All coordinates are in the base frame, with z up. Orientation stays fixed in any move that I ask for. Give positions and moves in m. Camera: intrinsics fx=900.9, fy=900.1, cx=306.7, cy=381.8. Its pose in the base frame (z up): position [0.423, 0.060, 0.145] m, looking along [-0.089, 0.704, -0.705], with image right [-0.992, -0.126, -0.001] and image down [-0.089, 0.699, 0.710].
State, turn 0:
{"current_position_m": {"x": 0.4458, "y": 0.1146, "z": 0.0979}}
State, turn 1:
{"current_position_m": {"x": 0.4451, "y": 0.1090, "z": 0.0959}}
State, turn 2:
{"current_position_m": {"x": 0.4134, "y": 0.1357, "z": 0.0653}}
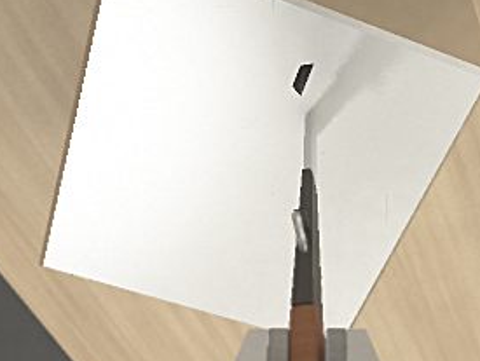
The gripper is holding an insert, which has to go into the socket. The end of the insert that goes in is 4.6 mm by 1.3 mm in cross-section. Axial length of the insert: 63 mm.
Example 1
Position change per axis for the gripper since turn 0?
{"x": -0.0324, "y": 0.0211, "z": -0.0326}
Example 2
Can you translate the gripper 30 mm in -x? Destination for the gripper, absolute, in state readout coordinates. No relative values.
{"x": 0.3834, "y": 0.1357, "z": 0.0653}
